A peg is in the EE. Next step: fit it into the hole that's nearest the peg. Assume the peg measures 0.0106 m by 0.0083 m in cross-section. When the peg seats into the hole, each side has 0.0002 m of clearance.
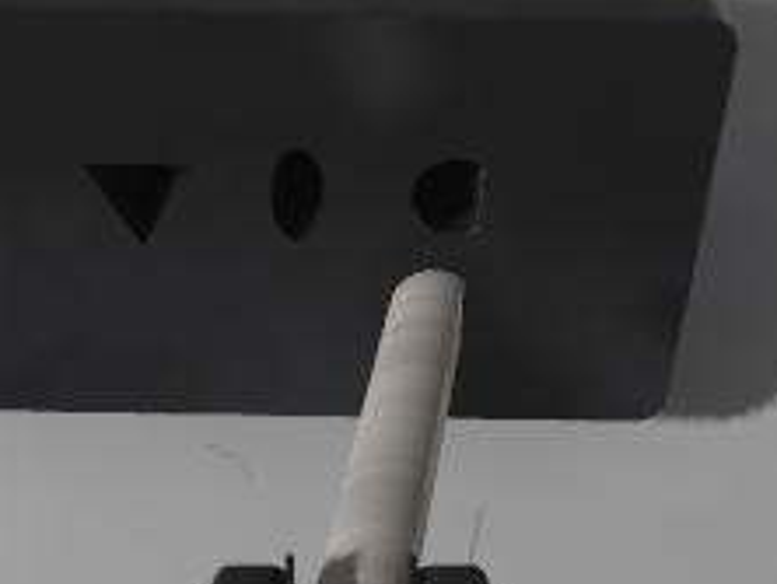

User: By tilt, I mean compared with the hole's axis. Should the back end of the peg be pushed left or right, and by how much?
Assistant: Right, 9°
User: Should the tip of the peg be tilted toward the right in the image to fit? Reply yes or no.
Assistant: no
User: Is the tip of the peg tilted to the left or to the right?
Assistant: The tip is tilted to the right.
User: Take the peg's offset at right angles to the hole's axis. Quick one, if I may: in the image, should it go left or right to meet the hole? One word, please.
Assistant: right
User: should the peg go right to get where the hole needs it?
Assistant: yes
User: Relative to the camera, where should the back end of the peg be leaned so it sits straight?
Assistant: Away from the camera
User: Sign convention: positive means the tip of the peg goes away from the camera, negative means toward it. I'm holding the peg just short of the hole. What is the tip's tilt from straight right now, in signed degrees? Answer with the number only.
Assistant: 3
